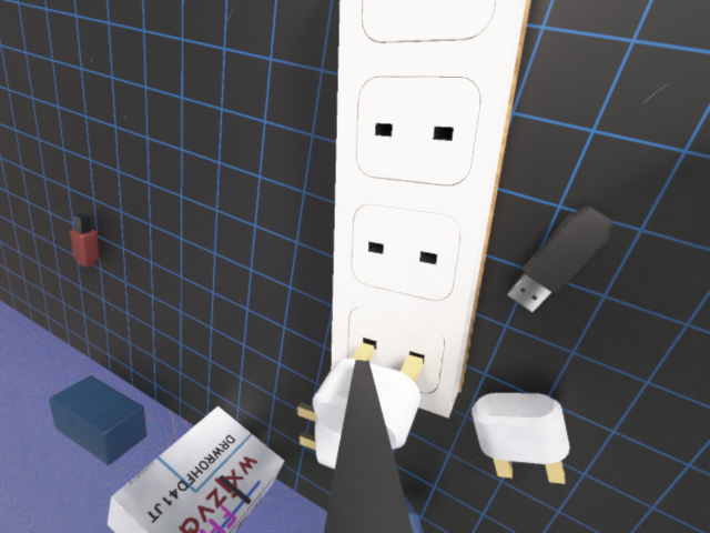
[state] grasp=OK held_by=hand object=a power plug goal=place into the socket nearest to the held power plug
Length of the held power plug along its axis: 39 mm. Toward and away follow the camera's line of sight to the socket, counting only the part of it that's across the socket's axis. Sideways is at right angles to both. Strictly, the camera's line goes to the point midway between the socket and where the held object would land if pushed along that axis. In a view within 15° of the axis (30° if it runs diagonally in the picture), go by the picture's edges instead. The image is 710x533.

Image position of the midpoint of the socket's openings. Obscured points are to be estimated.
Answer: (392, 350)

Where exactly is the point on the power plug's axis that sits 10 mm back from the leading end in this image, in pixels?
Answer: (382, 369)

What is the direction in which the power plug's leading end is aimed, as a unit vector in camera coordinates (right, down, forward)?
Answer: [0.42, -0.52, 0.75]

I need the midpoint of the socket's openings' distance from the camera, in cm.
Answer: 17.5 cm

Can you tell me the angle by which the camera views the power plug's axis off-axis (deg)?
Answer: 49 deg

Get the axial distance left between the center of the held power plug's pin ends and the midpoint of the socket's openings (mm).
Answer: 2 mm

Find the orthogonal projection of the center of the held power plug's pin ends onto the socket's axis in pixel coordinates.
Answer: (390, 352)

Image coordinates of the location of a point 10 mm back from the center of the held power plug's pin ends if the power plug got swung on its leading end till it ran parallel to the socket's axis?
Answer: (382, 365)

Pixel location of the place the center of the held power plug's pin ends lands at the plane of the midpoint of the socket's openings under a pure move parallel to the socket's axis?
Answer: (392, 350)

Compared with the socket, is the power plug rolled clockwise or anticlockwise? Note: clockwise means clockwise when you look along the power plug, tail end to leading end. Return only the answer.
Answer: anticlockwise

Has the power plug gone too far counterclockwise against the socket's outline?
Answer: Yes

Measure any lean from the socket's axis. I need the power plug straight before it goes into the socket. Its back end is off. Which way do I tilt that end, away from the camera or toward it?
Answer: Toward the camera.

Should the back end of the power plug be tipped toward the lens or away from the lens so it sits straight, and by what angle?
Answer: Toward the lens, 11°
